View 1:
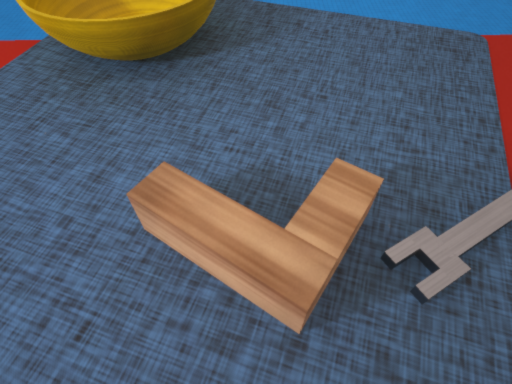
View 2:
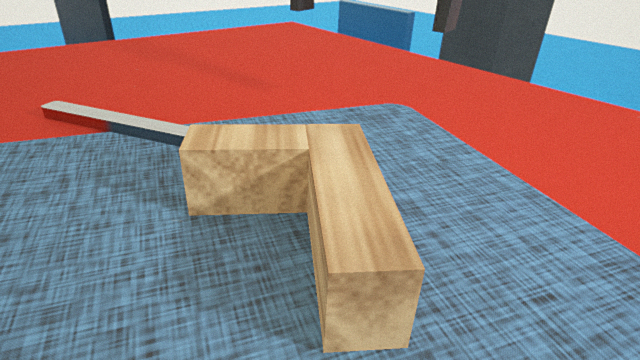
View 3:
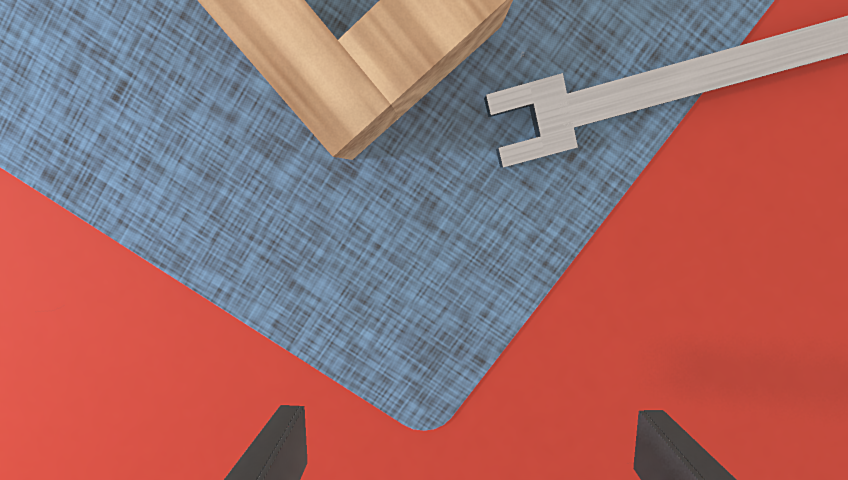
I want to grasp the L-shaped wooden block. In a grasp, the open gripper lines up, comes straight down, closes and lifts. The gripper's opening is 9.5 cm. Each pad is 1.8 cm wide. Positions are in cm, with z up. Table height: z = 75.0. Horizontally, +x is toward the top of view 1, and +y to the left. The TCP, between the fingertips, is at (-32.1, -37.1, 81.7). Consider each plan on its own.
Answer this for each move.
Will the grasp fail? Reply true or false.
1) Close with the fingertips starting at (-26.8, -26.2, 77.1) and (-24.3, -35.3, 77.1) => true
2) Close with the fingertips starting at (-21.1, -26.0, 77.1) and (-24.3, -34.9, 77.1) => true
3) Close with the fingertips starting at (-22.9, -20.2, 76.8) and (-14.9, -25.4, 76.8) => false
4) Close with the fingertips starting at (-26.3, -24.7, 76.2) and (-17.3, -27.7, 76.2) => false
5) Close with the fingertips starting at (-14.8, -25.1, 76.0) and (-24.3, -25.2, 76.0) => false
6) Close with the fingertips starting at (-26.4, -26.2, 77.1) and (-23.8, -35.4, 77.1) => true
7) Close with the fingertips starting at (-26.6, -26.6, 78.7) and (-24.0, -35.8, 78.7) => true
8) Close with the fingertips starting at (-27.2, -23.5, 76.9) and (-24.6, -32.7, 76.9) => true
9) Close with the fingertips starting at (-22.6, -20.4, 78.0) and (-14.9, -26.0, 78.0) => false
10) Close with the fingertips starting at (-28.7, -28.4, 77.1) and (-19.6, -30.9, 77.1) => true
